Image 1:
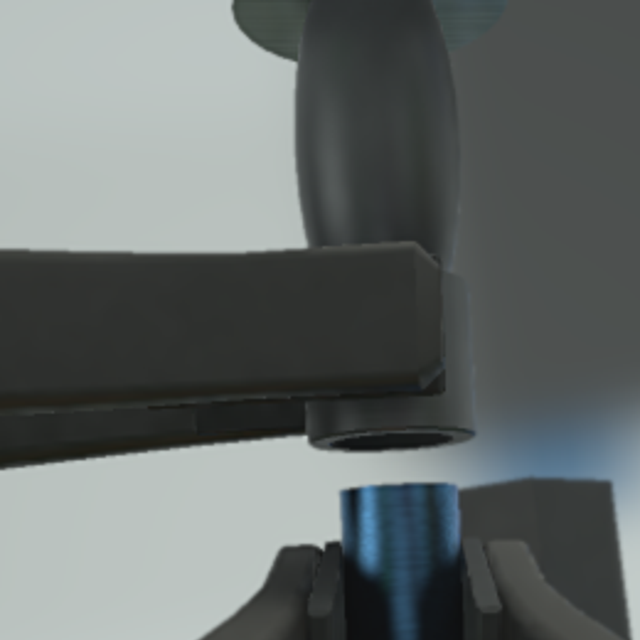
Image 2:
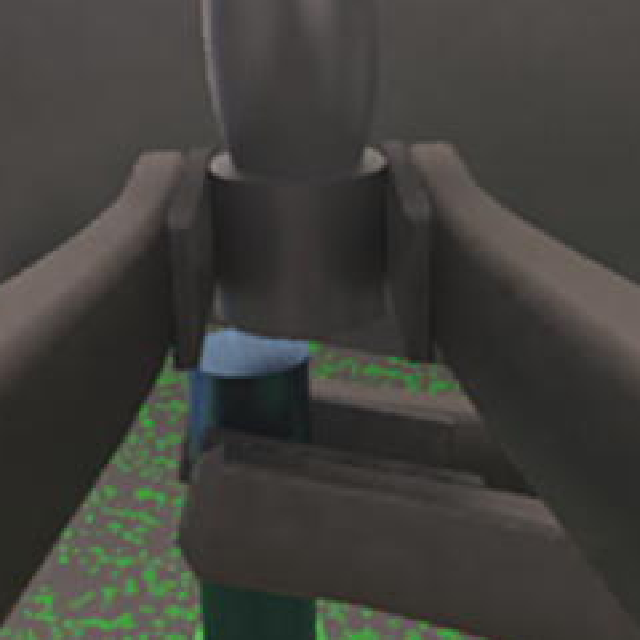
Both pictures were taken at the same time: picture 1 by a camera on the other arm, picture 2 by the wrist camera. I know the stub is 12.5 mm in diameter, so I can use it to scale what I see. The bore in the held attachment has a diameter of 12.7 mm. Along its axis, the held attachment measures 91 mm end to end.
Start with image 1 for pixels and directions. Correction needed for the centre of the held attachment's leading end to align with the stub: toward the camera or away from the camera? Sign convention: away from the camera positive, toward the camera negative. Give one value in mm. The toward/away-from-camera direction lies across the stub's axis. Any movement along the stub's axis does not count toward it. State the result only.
5.6
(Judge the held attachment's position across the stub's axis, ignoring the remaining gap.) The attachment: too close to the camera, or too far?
Too close
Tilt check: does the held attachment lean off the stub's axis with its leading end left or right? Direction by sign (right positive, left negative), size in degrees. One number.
0.0
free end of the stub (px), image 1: (397, 488)
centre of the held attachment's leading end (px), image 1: (392, 442)
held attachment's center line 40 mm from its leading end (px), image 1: (372, 44)
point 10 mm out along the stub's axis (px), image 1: (393, 393)
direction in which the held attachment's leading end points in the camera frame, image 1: [0.05, 1.00, 0.00]
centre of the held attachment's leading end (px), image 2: (302, 309)
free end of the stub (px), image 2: (247, 351)
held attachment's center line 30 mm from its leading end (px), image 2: (292, 7)
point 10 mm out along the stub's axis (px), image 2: (243, 256)
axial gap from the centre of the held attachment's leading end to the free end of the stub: 4.2 mm
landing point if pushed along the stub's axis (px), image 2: (303, 349)
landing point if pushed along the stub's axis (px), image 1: (394, 484)
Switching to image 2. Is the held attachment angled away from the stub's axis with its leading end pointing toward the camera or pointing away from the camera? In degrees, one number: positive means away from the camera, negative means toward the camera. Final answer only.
0.0
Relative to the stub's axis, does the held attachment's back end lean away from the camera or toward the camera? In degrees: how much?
0.0°
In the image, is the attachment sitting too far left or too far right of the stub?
Right
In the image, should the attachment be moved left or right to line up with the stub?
Left
